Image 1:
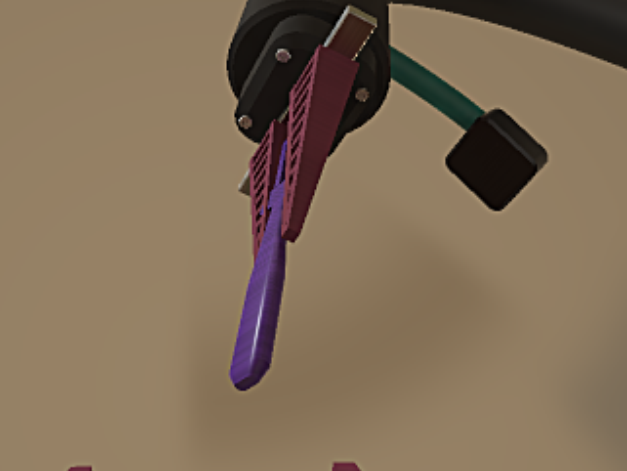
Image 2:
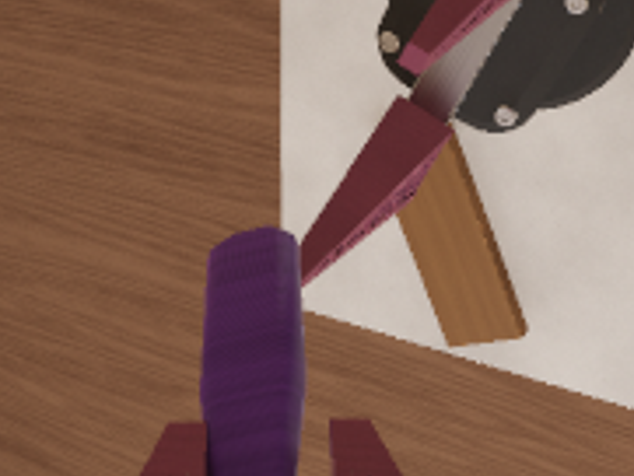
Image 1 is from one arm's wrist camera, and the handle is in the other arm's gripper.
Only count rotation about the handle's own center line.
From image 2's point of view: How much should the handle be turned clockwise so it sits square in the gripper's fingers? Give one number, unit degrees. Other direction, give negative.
15.5

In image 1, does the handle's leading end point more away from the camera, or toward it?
Toward

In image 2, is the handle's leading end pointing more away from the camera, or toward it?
Away

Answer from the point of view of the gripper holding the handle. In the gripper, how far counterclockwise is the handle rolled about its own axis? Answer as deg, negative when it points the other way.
15.5

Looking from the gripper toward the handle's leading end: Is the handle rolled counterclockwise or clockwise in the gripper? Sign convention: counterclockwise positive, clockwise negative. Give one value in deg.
15.5
